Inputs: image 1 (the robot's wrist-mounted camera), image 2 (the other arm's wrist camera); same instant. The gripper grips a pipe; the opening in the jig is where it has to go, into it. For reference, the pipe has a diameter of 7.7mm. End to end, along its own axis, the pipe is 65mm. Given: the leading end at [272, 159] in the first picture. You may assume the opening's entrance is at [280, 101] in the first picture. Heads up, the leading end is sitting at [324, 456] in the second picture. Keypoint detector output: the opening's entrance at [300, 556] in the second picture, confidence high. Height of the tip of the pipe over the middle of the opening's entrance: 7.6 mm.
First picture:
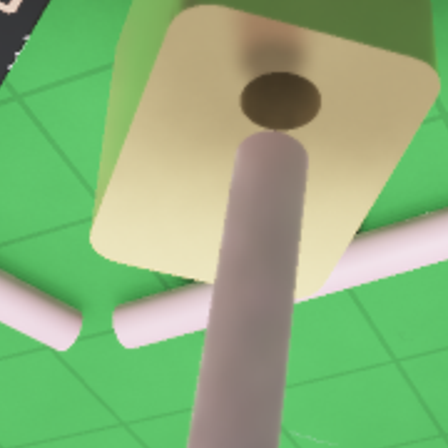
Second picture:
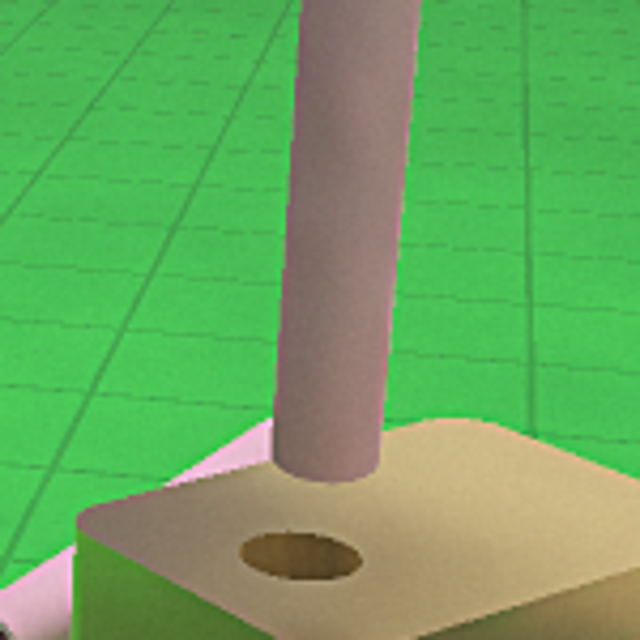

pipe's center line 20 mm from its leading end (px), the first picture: [253, 294]
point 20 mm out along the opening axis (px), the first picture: [278, 244]
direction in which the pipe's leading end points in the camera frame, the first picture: [0.07, -0.62, 0.78]
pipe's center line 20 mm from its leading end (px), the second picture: [345, 199]
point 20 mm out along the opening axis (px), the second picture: [318, 292]
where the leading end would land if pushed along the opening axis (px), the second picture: [317, 554]
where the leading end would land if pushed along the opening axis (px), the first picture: [272, 108]

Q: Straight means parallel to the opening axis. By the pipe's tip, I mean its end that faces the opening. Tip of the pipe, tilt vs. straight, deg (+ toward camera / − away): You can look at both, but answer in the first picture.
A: -8°

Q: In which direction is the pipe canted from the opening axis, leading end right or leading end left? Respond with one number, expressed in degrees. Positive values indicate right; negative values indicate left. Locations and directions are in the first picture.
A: 4

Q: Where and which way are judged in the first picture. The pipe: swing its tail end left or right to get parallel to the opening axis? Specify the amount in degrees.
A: 4° right

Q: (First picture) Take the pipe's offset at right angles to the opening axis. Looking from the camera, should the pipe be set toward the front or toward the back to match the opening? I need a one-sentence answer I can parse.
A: It should be set toward the front.

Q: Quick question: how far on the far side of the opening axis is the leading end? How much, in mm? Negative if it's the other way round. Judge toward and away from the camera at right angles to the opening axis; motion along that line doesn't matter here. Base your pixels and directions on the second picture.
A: 0.6
